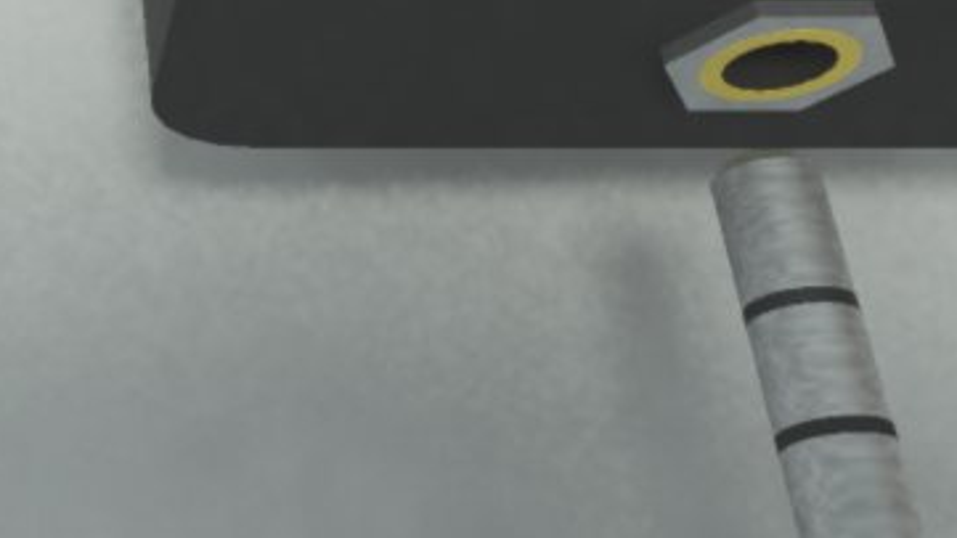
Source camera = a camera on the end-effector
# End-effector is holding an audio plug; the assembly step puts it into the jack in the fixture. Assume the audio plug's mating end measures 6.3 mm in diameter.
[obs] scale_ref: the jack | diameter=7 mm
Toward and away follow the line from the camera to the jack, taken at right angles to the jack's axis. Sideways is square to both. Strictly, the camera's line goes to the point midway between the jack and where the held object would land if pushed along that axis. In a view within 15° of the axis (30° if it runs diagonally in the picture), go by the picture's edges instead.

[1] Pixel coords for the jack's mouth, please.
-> [779, 65]
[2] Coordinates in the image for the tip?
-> [761, 165]
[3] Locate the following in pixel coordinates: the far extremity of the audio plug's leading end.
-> [765, 178]
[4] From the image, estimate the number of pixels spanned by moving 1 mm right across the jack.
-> 17.3
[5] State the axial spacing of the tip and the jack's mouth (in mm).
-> 6 mm
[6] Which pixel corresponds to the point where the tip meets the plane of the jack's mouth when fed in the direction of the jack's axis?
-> [736, 73]
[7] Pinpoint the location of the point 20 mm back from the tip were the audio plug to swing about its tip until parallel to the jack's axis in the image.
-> [850, 495]
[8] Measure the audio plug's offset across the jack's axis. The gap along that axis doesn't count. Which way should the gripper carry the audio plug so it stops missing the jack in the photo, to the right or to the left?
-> It should carry it to the right.
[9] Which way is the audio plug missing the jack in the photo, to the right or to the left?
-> It's missing it to the left.
